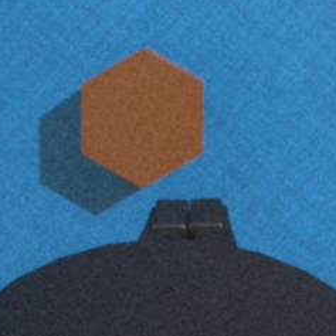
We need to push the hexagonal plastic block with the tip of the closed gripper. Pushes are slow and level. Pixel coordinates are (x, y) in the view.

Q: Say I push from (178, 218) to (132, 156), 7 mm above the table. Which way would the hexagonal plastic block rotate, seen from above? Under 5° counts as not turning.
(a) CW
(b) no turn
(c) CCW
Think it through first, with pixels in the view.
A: In the view, it goes mostly up.
The center of mass is at (145, 114).
The push's line passes left of the center of mass.
Pushing up, left of the center of mass, turns it clockwise.
Answer: a
